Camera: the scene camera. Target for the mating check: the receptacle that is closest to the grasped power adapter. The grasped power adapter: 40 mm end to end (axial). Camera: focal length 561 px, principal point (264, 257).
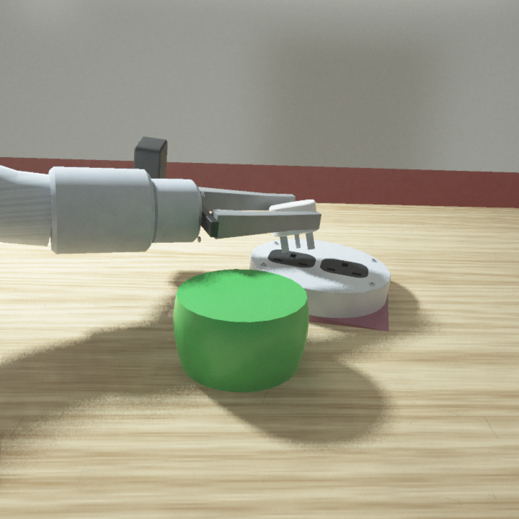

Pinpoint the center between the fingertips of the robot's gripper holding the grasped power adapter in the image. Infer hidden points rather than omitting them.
(305, 210)

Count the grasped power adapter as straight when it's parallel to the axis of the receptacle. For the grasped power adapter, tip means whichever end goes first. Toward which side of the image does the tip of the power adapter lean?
Right

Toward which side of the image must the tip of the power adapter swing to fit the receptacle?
Left

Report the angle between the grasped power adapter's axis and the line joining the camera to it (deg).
80.4

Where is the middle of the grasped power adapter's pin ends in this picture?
(298, 249)

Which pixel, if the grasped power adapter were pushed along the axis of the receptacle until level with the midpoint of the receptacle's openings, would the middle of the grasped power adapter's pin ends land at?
(296, 261)

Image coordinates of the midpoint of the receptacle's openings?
(292, 258)

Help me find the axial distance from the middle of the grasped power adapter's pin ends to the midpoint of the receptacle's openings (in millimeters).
11

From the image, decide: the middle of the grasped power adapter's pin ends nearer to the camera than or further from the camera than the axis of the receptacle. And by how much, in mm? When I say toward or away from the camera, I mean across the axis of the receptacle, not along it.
Hard to tell from this view: probably between 11 mm nearer and 0 mm. A closer look or another angle would help.

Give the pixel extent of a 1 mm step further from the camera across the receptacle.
0.4

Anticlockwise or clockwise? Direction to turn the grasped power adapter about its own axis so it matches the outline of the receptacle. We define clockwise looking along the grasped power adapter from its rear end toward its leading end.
Clockwise

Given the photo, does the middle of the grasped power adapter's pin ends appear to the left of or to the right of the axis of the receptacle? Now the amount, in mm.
4 mm right

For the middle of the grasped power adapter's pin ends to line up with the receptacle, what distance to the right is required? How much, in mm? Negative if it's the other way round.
-4

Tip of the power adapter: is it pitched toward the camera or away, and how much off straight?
Toward, 9.5°

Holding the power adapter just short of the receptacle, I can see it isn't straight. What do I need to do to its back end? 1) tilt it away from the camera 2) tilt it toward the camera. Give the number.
2

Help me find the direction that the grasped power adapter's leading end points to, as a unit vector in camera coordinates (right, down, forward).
[0.15, 0.97, 0.17]
